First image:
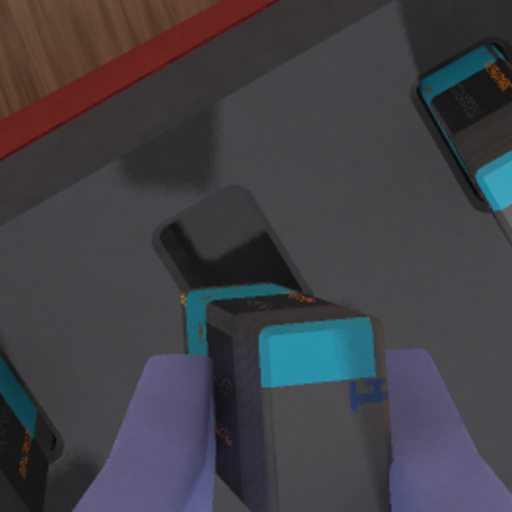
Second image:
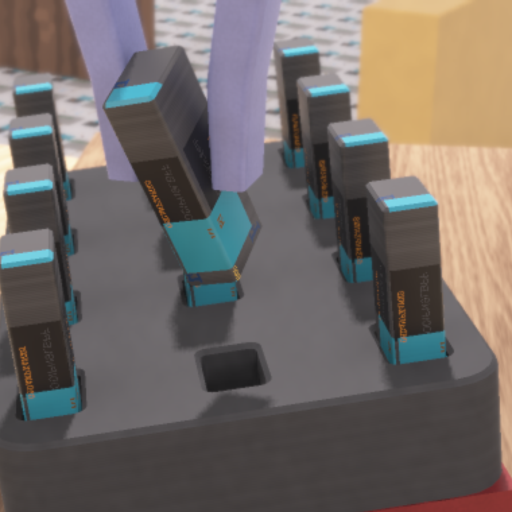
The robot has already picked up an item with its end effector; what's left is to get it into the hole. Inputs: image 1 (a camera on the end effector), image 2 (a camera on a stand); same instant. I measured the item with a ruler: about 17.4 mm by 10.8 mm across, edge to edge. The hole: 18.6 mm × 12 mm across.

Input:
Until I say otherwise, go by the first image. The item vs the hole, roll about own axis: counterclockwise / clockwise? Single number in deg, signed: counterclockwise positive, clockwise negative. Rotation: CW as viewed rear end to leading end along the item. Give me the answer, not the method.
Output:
-29
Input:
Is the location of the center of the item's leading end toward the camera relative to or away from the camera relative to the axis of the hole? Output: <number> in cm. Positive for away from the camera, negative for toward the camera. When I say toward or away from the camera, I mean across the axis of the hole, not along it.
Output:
0.1
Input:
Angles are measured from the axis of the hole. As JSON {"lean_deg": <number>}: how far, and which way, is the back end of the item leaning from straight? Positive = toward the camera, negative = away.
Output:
{"lean_deg": 18}
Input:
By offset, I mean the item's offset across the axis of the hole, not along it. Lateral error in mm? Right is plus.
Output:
-2 mm
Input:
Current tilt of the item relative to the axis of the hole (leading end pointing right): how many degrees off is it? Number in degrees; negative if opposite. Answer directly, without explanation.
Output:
-10
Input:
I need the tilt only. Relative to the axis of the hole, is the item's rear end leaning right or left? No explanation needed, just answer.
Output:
Right
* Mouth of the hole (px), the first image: (234, 271)
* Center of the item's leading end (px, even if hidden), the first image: (232, 364)
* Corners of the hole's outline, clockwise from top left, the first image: (154, 235), (238, 187), (311, 307), (230, 353)
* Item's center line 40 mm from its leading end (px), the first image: (320, 422)
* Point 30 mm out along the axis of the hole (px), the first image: (249, 381)
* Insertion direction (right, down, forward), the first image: [-0.09, -0.22, 0.97]
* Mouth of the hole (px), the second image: (232, 366)
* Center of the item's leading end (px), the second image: (227, 256)
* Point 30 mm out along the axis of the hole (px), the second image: (215, 228)
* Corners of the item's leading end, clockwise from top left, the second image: (218, 232), (260, 228), (237, 282), (193, 285)
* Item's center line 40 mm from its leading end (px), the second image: (149, 89)
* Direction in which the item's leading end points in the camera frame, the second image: [0.36, 0.73, 0.59]
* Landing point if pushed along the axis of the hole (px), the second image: (240, 364)
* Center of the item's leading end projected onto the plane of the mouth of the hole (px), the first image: (222, 279)
